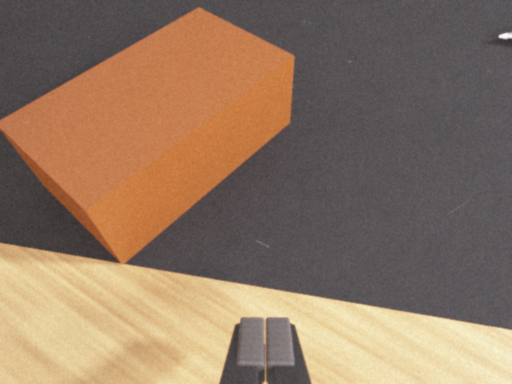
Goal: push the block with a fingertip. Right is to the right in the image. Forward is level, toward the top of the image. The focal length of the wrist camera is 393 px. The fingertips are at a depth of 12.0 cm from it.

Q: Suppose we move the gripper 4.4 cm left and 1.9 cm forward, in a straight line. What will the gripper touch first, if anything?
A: Nothing
